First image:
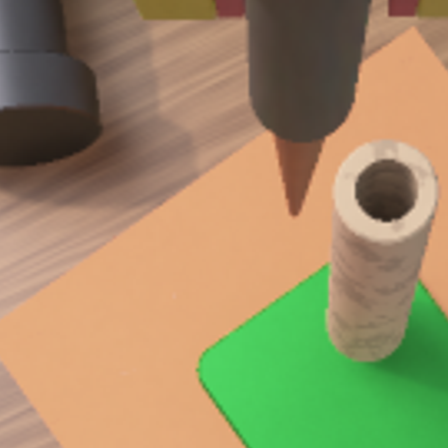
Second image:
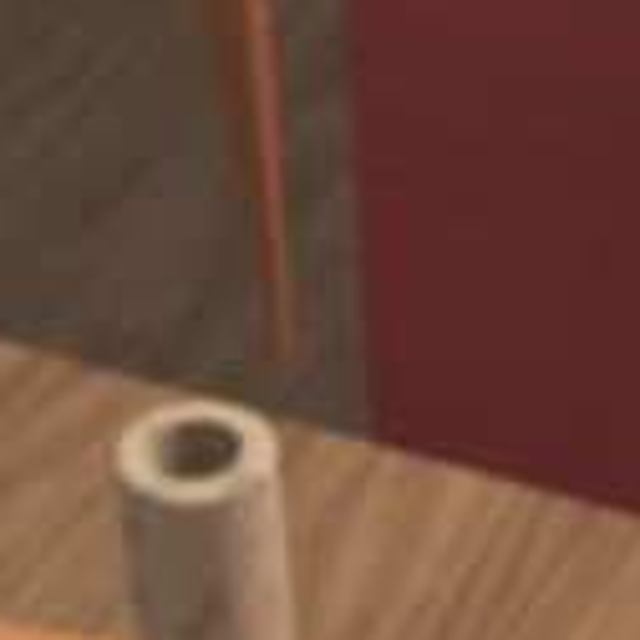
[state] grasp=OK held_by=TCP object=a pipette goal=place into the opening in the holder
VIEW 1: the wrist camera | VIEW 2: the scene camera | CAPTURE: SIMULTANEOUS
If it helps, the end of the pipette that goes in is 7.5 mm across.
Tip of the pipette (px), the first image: (294, 211)
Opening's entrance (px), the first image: (386, 190)
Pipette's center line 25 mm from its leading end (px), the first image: (297, 160)
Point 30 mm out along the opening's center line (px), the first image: (399, 109)
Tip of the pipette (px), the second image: (281, 349)
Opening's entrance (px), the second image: (194, 449)
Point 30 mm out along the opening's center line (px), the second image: (161, 148)
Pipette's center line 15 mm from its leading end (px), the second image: (259, 201)
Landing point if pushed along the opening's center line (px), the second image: (283, 373)
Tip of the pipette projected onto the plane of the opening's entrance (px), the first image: (294, 217)

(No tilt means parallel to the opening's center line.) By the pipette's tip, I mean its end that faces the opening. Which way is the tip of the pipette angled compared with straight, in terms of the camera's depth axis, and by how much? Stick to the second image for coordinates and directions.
Toward the camera, 2.1°

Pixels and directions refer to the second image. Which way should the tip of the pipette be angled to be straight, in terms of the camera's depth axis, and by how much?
Away from the camera, 2.1°

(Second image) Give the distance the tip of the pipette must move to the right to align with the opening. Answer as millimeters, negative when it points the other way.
-8.3

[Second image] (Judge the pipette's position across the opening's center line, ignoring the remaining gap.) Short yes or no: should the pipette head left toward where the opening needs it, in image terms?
Yes

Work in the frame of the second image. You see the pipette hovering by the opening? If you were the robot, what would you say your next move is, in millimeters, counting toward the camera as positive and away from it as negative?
+9.5 mm

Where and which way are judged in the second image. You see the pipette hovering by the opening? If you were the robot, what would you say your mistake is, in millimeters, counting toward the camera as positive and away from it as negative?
-9.5 mm

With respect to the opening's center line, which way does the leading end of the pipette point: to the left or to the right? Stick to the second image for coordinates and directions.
Right

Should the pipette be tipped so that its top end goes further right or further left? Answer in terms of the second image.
right
